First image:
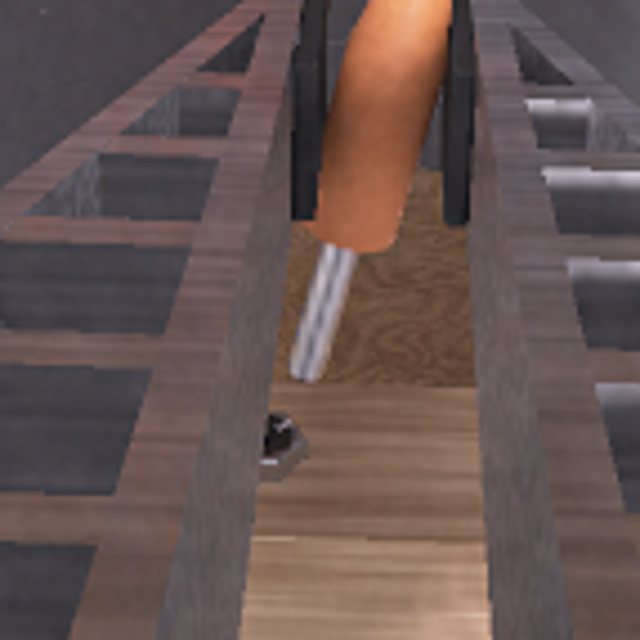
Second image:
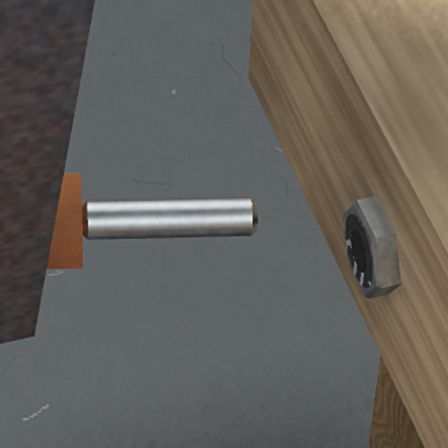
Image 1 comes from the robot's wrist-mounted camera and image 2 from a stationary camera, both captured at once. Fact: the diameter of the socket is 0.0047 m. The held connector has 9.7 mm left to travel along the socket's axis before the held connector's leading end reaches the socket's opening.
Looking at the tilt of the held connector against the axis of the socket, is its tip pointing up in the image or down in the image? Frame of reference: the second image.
down

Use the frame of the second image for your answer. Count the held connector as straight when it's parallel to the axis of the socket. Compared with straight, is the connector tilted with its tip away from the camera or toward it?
It's tilted with its tip toward the camera.

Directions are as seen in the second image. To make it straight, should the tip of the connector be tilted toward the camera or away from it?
The tip should be tilted 8° away from the camera.

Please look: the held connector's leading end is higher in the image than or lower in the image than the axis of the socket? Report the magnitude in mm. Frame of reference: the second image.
higher, 5.7 mm

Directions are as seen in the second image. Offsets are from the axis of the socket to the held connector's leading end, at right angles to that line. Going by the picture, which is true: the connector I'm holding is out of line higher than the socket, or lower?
higher

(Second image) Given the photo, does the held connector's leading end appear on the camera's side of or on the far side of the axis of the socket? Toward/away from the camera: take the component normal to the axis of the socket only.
far side
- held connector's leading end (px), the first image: x=303, y=373
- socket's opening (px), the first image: x=257, y=434
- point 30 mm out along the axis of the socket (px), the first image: x=257, y=183
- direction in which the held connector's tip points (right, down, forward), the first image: [-0.27, 0.88, 0.40]
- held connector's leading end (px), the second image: x=256, y=216
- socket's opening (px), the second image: x=359, y=250
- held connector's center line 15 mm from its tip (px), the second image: x=111, y=219
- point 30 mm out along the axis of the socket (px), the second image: x=78, y=312
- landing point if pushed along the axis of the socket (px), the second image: x=344, y=197
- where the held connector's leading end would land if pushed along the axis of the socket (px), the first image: x=302, y=451

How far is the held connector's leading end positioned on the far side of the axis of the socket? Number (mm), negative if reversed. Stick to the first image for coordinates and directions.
-3.2

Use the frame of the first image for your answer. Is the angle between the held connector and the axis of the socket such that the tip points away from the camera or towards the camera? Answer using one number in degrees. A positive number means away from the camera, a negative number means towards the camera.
2

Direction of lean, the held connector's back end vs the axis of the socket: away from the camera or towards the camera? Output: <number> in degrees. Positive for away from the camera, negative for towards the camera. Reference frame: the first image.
-2
